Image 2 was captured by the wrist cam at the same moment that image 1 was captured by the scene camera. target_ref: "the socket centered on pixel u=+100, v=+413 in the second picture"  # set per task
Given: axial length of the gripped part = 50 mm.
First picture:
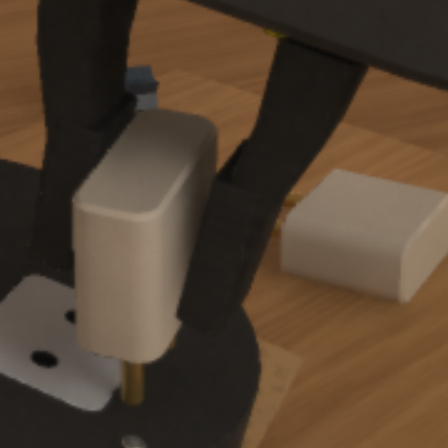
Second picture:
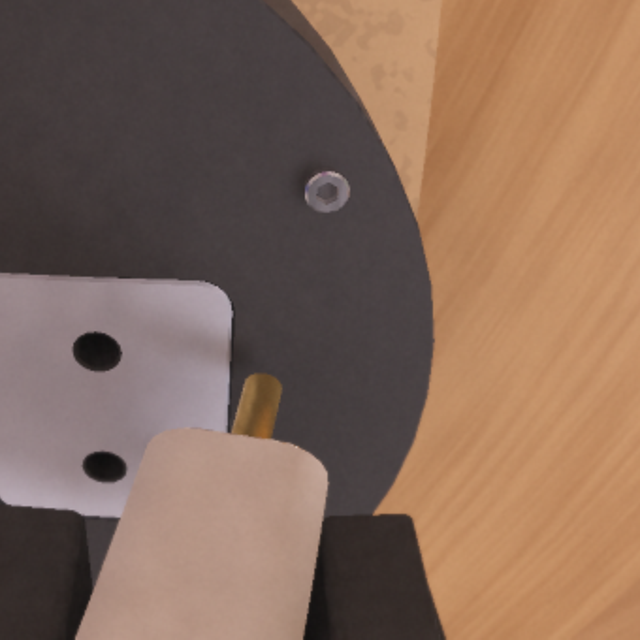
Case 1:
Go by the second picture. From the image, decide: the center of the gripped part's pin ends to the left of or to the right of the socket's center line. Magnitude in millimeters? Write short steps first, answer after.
Tip at [260, 436], socket at [100, 413]
Gap along the axis ≈ 1.8 mm
Pushed straight in, it lands at [259, 426]
Its miss has a component of 159.5 px to the right
Scale that way ≈ 8.07 px/mm
Offset = 159.5 / 8.07 = 19.8 mm
Answer: Right, 19.8 mm
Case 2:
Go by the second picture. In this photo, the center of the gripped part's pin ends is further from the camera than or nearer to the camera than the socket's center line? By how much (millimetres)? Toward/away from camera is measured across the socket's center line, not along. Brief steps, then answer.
The second picture: tip at [260, 436], socket at [100, 413]
The first picture: tip at [148, 372], socket at [61, 337]
Let g be the gap along the axis, d the offset away from the second picture's camera, and s the offset to the right in the second picture
s ≈ 19.8 mm
In the second picture it looks -0.4 mm out along the axis: 0.65 g + 0.75 d - 0.11 s = -0.4
In the first picture it looks -1.9 mm out along the axis: 0.84 g - 0.52 d - 0.15 s = -1.9
Solving: g = 1.8 mm, d = 0.8 mm
Answer: Further, 0.8 mm
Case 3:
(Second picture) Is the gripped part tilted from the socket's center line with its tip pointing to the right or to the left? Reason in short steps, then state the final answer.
Tip at [260, 436]
20 mm back along its center line: [227, 570]
If it were straight, that would be at [267, 559]
The difference has a component of 37.0 px to the left
At about 9.47 px/mm, that's 37.0 / 9.47 = 3.9 mm
Its rear end leans asin(3.9 / 20) = 11° that way, so its tip points to the right
Answer: Right
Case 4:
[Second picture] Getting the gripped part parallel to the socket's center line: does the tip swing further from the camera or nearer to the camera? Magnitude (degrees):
Further, 8°
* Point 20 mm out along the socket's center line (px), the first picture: [82, 255]
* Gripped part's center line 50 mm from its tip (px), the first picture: [147, 158]
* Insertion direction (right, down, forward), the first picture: [-0.20, 0.92, 0.34]
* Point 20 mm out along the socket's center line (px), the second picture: [79, 531]
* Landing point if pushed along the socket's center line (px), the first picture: [146, 379]
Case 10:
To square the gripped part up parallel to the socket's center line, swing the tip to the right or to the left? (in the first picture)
Left
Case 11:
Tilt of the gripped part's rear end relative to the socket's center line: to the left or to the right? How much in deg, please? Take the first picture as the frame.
Left, 13°
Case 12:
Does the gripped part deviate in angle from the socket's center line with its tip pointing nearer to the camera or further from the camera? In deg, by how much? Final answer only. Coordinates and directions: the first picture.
Further, 5°
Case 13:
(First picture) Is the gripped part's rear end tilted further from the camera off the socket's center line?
No
